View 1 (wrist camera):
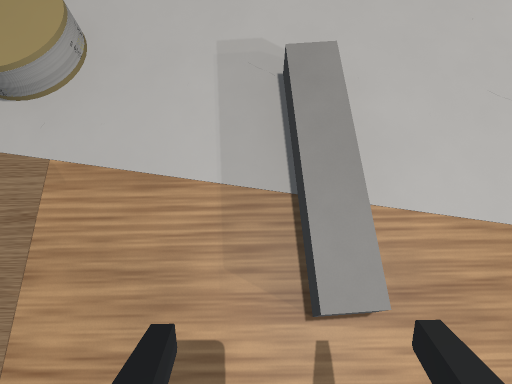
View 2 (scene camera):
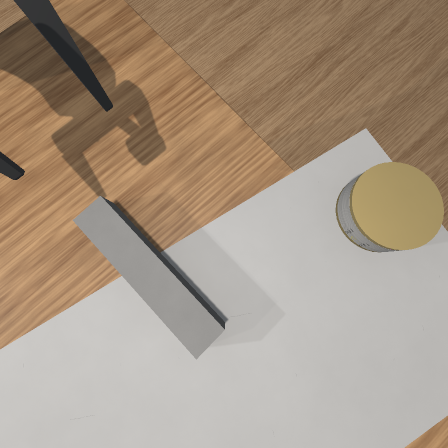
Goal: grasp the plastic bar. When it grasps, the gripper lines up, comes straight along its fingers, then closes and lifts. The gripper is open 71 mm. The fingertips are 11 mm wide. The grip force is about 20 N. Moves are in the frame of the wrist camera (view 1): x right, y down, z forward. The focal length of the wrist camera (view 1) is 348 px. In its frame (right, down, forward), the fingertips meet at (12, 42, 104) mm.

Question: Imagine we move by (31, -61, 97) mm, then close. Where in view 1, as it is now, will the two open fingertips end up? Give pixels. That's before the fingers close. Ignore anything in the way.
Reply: (268, 160) and (392, 158)

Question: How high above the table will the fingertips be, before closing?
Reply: 32 mm

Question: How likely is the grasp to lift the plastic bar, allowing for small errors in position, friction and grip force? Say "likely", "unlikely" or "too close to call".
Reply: unlikely
